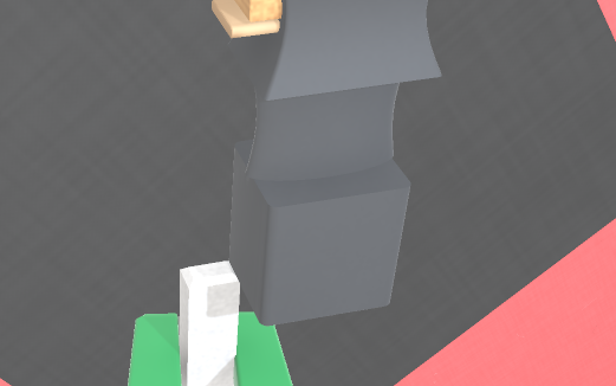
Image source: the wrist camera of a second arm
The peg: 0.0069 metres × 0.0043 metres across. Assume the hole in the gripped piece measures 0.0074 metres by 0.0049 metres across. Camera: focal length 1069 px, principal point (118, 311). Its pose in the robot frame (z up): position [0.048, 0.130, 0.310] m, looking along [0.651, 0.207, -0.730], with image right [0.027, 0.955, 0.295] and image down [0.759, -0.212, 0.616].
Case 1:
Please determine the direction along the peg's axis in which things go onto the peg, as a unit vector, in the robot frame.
[1.00, 0.00, 0.01]
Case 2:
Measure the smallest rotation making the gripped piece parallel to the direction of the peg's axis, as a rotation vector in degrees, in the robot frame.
[0, 0, 0]
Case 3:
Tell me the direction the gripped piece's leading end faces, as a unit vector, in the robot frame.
[1.00, 0.00, 0.01]
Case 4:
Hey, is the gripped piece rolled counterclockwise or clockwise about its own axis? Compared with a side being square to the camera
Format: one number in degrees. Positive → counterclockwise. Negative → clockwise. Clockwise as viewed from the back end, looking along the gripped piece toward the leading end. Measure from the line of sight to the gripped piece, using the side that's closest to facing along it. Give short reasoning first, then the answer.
Across its leading end, its midline runs from (243, 292) to (369, 271)
Square to the camera, that would run from (240, 275) to (375, 289)
So it's rolled about 24° counterclockwise
=> 24
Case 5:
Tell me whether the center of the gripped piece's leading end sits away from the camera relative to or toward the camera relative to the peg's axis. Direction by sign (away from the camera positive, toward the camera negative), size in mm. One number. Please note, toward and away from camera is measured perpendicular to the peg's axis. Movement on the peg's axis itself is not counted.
-2.1
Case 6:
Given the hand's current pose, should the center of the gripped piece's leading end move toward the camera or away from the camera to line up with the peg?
Away
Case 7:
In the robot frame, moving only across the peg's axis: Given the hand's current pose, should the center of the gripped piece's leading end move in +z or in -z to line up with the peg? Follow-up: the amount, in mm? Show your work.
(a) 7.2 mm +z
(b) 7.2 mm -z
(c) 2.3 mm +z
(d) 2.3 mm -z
Move right ≈ -12.4 mm, along [0.00, 0.90, 0.43]
Move away from the camera ≈ 2.1 mm, along [0.00, 0.43, -0.90]
z: -12.4 × 0.43 + 2.1 × -0.9 = -7.2 mm
=> b
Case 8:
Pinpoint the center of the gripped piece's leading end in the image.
(307, 282)
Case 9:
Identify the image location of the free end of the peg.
(210, 269)
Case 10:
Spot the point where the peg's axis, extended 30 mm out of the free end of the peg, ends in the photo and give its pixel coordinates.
(217, 57)
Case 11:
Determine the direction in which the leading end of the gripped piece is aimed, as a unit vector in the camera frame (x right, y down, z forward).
[0.03, 0.76, 0.65]
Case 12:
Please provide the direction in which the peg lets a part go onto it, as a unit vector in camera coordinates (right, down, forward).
[0.03, 0.76, 0.65]
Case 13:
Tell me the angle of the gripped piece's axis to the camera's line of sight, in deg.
52°
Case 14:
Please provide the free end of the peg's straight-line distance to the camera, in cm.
13.9 cm
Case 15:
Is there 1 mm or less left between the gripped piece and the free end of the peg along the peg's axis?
Yes
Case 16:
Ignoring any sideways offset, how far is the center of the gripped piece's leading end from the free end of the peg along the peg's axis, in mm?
0.7 mm
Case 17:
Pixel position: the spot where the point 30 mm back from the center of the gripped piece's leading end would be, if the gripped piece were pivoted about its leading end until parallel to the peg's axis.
(330, 65)
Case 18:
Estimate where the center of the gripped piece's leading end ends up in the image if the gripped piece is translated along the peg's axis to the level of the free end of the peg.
(306, 286)
